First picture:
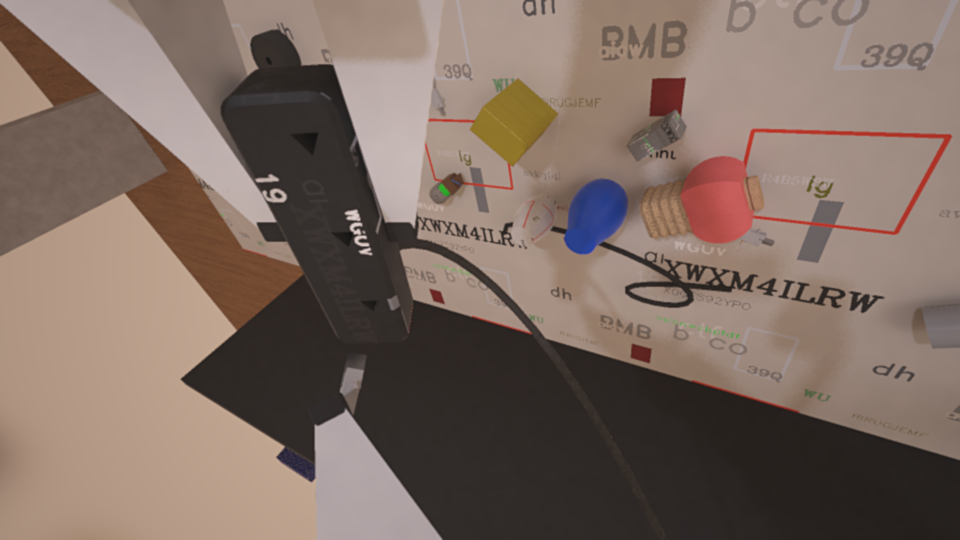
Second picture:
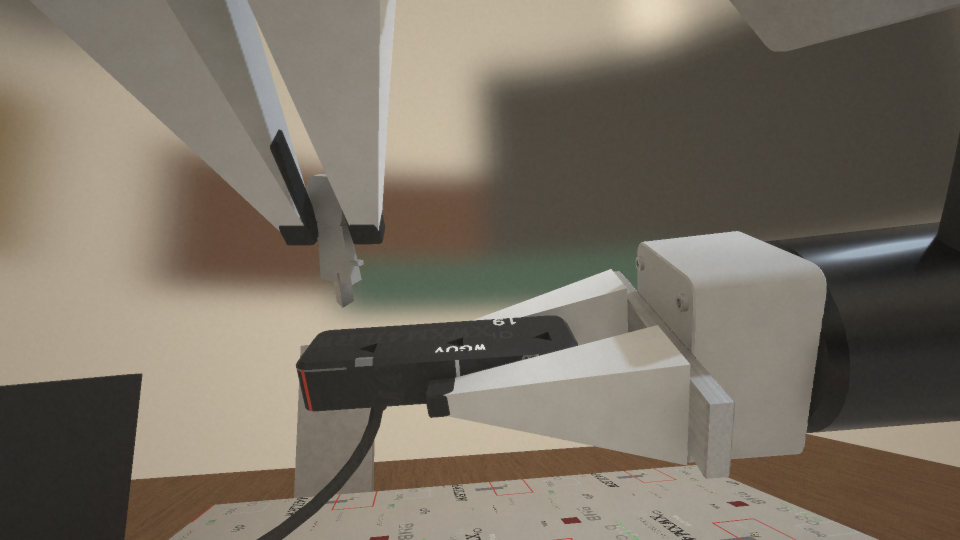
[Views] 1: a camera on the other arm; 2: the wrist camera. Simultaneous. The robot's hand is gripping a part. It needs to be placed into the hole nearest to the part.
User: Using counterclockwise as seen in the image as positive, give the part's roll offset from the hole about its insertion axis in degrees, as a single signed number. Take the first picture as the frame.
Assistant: -25
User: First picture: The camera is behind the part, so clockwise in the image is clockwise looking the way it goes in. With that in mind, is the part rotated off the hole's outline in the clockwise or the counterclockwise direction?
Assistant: It's rotated off in the clockwise direction.
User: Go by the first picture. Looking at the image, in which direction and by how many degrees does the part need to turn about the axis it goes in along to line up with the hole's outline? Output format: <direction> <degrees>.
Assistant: counterclockwise 25
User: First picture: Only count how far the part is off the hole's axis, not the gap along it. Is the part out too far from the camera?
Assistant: Yes
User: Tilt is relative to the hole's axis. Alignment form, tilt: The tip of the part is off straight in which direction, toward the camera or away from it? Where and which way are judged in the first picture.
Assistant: The tip is off straight by 3° away from the camera.
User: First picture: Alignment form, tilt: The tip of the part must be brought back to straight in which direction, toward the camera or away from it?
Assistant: The tip must be brought back 3° toward the camera.
